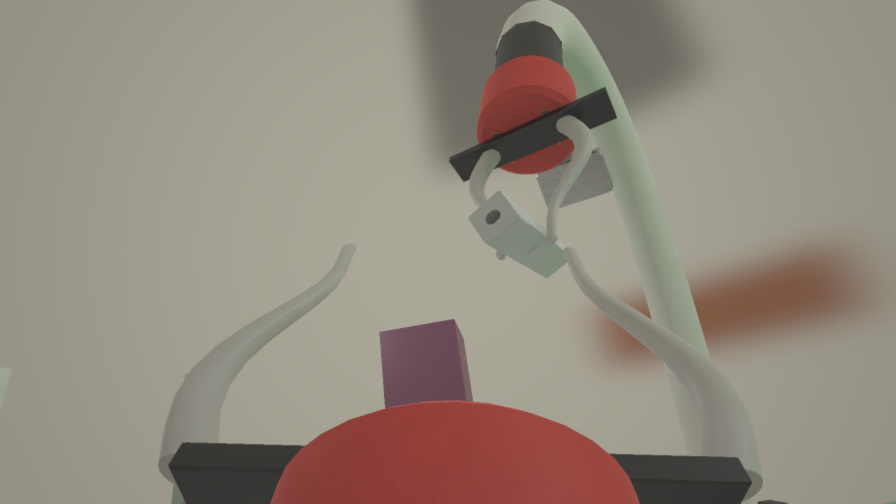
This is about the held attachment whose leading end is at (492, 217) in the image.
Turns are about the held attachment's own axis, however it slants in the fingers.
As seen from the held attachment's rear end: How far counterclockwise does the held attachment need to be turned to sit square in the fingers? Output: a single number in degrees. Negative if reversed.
24

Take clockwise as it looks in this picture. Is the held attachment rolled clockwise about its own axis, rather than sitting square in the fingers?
no
